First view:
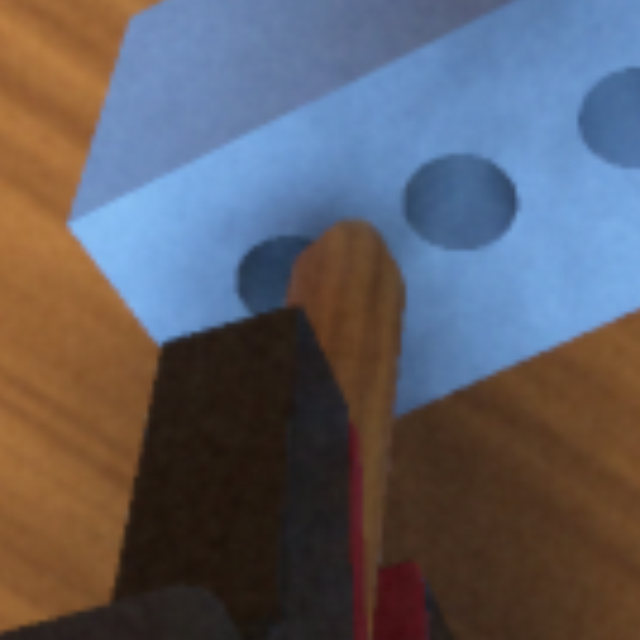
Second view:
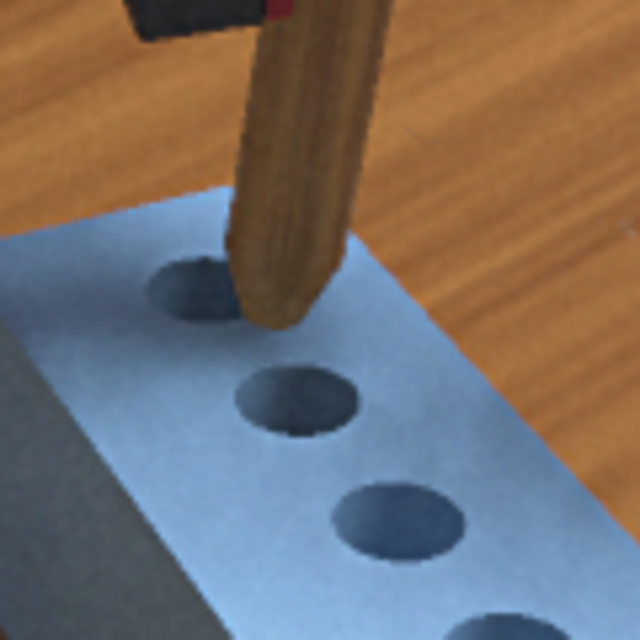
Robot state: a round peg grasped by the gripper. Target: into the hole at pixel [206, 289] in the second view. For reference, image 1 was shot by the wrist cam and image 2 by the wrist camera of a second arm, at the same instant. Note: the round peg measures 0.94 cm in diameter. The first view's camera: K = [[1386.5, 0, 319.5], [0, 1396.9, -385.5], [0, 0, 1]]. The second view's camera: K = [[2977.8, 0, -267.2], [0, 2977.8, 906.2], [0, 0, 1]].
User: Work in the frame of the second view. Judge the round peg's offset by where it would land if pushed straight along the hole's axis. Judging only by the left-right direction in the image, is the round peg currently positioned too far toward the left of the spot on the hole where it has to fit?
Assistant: No
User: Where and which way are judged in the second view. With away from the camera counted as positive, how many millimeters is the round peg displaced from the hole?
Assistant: -6 mm
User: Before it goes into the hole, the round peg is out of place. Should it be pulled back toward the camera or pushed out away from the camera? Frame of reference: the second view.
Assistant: Pushed out
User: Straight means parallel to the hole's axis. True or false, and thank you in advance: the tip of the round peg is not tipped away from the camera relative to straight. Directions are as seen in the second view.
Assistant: True
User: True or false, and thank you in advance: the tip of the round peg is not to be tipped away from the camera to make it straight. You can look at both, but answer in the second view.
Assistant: False
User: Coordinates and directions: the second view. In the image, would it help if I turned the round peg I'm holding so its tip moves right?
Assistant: Yes
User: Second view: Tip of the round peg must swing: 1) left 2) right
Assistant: 2
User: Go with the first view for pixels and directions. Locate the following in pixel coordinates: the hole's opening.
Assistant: (291, 282)
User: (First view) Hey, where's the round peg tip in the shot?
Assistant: (355, 243)
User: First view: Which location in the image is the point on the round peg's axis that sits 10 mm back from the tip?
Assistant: (341, 327)
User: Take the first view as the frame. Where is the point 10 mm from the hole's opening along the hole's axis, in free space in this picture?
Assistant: (283, 376)
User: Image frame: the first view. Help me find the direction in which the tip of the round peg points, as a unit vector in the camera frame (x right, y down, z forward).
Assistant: [0.13, -0.21, 0.97]
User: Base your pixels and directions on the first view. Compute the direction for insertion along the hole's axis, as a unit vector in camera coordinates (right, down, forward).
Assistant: [0.04, -0.28, 0.96]
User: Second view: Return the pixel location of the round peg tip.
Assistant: (272, 315)
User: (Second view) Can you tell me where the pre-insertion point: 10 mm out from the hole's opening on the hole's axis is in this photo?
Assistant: (213, 181)
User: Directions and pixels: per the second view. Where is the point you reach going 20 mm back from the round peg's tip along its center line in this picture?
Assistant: (314, 78)
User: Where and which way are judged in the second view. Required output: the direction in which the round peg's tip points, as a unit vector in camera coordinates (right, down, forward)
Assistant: [-0.04, 0.76, 0.65]
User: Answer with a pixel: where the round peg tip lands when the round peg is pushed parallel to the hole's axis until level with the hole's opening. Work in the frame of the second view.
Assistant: (271, 333)
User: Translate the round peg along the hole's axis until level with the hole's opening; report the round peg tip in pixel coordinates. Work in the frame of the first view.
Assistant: (355, 228)
